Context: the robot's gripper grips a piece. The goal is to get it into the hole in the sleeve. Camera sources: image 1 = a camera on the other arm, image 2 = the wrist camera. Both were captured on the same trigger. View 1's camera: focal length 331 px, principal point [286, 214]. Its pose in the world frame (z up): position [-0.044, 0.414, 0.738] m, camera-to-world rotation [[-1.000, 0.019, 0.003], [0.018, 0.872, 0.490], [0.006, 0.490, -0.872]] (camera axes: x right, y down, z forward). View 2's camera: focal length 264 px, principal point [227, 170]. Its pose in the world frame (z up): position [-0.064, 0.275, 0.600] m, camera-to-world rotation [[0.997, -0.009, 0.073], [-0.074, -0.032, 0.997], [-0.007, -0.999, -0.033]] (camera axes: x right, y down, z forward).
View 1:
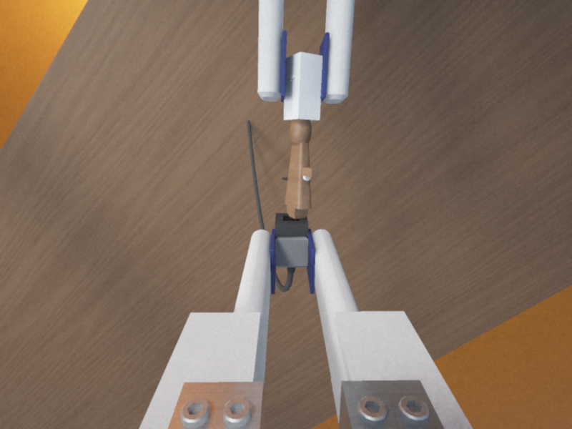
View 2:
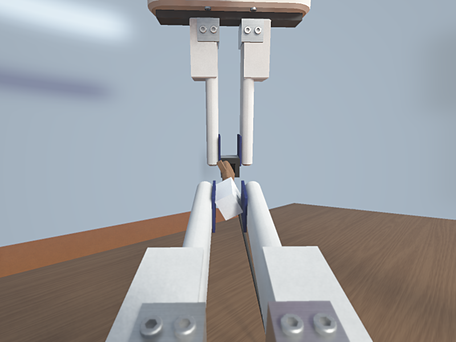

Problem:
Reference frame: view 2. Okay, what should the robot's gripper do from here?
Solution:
Swing the piece's rear end 2° to the right and 7° toward the top of the picture, pivoting on its tip. Twist it 28° clockwise, as seen from its rear end. Move the piece 3 mm to the right and 1 mm toward the bottom of the picture. Then slide it straight in.

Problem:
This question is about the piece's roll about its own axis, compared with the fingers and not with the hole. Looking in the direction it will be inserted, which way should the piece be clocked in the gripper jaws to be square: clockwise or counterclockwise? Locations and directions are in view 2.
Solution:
Clockwise

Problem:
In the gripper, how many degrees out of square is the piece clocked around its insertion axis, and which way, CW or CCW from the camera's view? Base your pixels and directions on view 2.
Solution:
28° CCW
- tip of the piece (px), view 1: [297, 217]
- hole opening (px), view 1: [291, 218]
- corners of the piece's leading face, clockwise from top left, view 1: [289, 216], [299, 215], [304, 218], [295, 219]
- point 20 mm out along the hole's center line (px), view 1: [291, 178]
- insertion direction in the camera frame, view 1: [0.00, 0.94, 0.33]
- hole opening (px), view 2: [230, 168]
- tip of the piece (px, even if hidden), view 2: [226, 167]
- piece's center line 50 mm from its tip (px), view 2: [228, 191]
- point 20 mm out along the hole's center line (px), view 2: [232, 173]
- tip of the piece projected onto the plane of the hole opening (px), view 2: [226, 167]
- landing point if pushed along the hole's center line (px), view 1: [297, 218]

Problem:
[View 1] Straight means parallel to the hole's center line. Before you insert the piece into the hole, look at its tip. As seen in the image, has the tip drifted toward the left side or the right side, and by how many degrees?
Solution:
The left side, 2 degrees

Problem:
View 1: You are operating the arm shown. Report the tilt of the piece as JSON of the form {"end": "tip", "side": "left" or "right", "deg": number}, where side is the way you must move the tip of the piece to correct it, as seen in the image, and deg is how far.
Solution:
{"end": "tip", "side": "right", "deg": 2}
